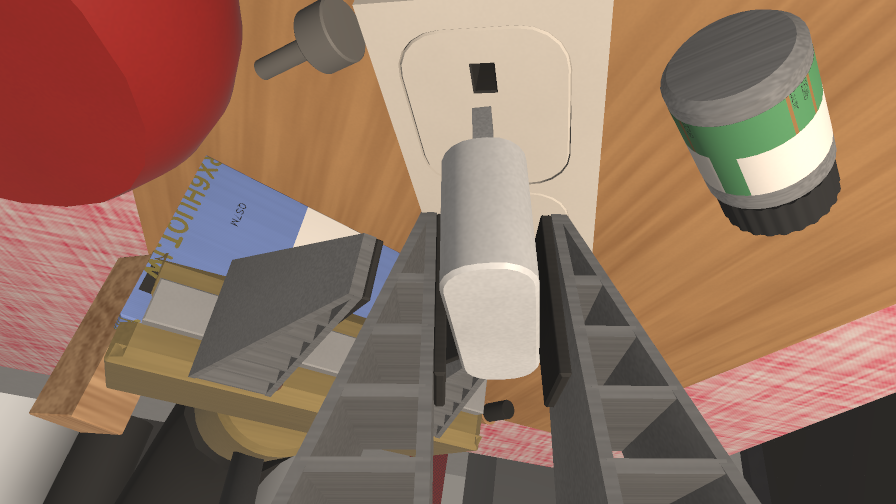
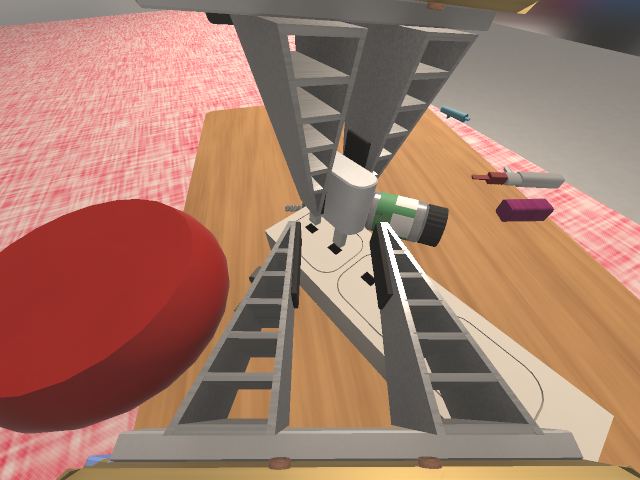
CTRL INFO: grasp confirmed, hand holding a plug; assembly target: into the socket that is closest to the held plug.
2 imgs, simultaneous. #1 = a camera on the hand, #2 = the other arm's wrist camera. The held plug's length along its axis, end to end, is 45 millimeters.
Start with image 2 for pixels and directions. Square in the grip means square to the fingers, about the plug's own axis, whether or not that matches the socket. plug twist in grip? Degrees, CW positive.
-8.8°

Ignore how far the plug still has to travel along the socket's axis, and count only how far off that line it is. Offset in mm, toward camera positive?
2.6 mm

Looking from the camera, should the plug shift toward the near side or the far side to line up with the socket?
Far side

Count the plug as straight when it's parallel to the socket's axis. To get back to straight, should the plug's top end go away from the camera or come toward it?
Toward

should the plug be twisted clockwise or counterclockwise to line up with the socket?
counterclockwise

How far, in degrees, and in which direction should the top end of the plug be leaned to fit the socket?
6.4° to the left

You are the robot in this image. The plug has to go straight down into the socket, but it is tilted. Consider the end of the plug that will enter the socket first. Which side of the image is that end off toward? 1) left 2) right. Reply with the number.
1

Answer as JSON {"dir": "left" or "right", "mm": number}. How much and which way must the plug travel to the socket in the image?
{"dir": "left", "mm": 2.2}

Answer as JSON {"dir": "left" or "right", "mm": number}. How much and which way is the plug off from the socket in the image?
{"dir": "right", "mm": 2.2}
